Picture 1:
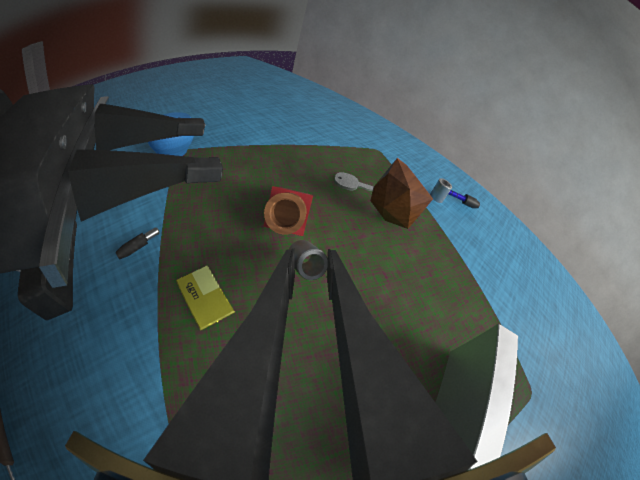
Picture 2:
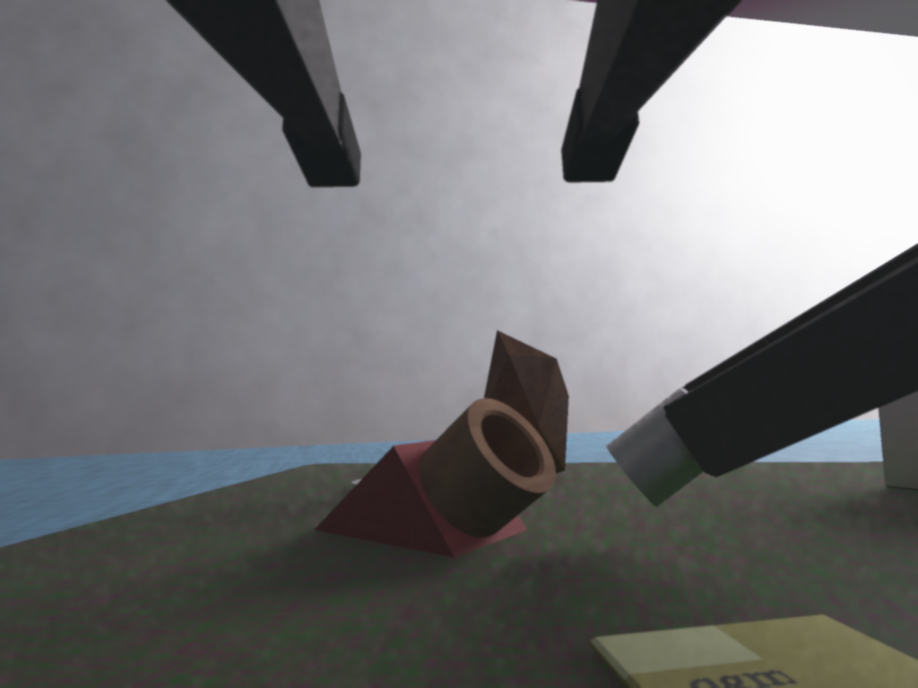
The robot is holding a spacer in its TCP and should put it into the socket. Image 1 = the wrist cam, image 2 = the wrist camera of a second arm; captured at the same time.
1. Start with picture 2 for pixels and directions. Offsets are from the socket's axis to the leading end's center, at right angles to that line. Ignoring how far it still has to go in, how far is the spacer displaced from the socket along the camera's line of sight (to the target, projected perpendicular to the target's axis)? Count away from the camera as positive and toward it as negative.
+11.3 mm
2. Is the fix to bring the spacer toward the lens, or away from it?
Toward the lens, 11.3 mm.
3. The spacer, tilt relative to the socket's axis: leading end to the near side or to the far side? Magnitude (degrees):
near side, 18.8°
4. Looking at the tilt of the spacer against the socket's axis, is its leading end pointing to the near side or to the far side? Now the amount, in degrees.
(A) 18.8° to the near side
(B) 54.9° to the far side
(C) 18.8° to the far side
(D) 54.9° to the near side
A
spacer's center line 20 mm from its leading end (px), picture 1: (312, 264)
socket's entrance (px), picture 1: (284, 213)
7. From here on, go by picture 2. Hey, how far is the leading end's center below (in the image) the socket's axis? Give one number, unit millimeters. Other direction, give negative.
22.2
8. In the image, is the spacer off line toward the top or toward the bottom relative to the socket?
Toward the bottom
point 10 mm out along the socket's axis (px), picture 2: (541, 416)
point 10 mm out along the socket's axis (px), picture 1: (282, 215)
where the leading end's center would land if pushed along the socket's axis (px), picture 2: (593, 504)
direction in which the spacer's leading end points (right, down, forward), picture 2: [-0.75, 0.65, 0.15]
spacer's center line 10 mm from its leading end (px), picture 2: (666, 448)
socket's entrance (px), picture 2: (512, 442)
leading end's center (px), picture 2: (630, 475)
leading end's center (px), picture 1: (301, 254)
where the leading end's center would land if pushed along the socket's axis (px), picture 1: (302, 249)
